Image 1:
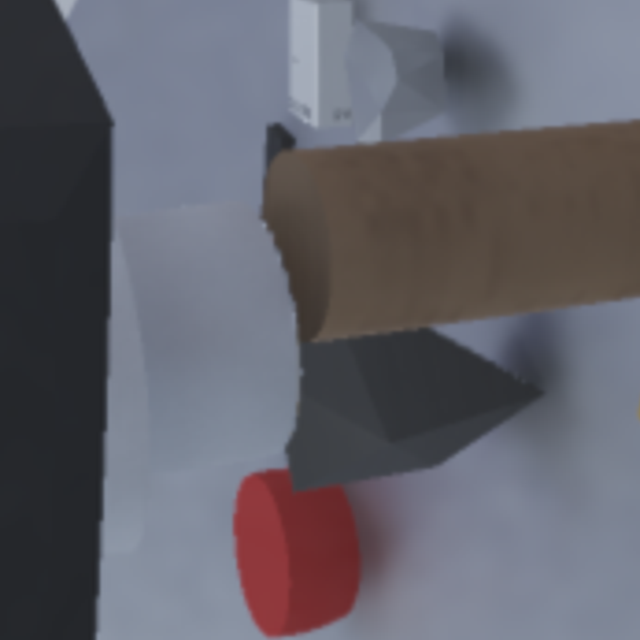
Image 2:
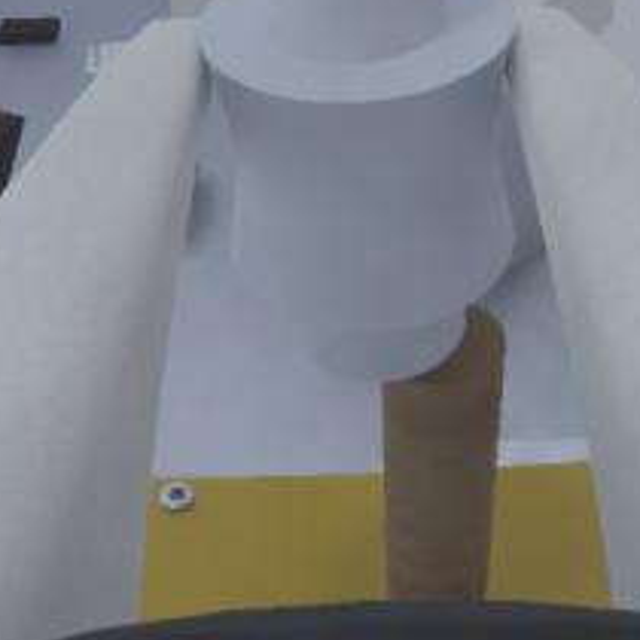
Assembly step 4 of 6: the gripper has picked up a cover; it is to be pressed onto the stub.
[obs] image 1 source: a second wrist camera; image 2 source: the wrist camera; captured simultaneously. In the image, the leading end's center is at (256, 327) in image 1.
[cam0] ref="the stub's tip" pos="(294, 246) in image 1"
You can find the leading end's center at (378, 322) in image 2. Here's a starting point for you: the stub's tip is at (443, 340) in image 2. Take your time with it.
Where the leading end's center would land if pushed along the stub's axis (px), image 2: (378, 335)
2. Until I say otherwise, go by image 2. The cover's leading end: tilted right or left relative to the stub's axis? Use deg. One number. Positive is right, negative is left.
2.0
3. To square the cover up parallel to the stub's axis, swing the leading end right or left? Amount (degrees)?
Left, 2.0°
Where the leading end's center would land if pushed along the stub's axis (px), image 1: (281, 324)
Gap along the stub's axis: 2.2 mm
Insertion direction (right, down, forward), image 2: [0.02, 0.87, 0.50]
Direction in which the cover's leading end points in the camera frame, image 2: [0.06, 0.87, 0.50]
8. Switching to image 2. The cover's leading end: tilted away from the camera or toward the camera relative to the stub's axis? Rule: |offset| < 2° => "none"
none
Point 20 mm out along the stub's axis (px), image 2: (446, 205)
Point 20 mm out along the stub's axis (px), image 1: (39, 275)
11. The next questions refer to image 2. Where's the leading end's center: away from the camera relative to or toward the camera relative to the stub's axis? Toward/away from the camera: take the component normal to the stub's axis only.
Away
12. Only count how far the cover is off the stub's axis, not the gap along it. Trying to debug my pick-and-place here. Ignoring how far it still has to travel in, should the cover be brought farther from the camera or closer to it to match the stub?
Closer
